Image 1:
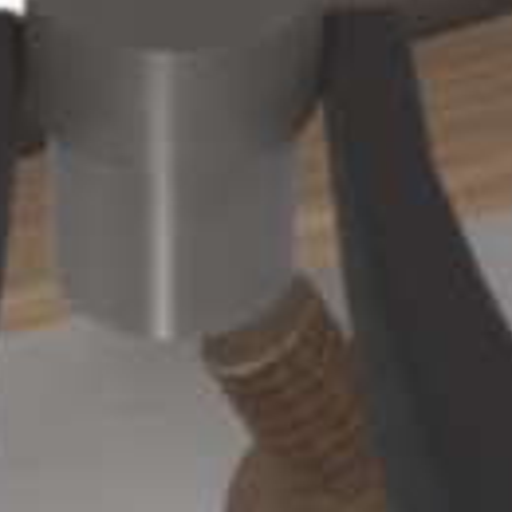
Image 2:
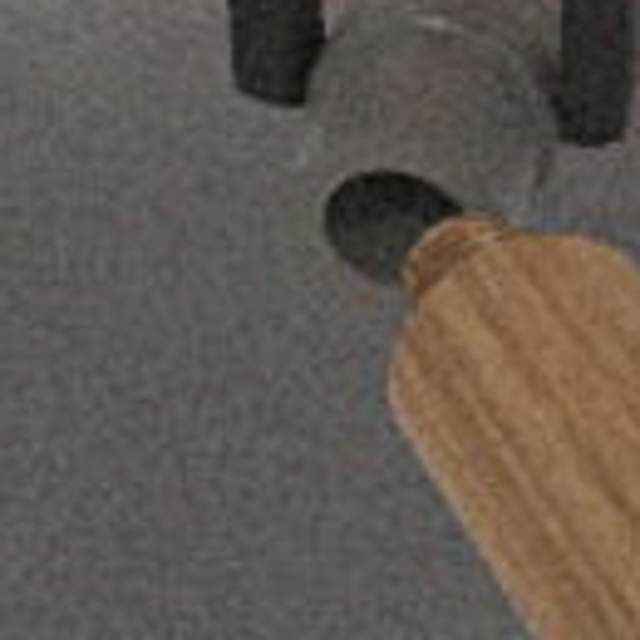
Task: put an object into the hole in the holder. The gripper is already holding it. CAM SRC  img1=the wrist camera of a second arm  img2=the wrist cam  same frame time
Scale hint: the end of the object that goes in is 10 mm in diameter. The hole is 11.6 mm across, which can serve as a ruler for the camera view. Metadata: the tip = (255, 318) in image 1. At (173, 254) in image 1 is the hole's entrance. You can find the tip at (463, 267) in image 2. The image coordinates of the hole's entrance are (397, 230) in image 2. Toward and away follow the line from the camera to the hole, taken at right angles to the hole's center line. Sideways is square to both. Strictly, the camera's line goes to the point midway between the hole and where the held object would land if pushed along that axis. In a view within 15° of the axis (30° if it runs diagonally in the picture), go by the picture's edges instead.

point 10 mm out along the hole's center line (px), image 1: (173, 367)
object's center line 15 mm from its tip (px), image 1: (358, 477)
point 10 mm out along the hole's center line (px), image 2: (370, 312)
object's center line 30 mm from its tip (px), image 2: (619, 488)
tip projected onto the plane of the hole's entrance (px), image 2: (475, 229)
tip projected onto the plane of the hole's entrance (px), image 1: (256, 264)
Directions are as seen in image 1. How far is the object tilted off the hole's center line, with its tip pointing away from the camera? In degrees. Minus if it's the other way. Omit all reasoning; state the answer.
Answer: 7
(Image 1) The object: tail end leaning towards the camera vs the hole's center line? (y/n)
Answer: yes
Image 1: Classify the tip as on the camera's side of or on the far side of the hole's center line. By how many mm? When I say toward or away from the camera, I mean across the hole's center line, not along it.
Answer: camera's side, 1 mm
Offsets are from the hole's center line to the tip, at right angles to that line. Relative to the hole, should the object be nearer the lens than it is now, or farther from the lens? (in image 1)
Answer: Farther
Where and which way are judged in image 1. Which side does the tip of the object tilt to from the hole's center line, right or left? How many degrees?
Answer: left, 31 degrees
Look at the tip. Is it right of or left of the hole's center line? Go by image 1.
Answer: right
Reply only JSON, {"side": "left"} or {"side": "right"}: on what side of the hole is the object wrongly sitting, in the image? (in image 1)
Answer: {"side": "right"}
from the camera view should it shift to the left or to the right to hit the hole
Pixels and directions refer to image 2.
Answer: to the left
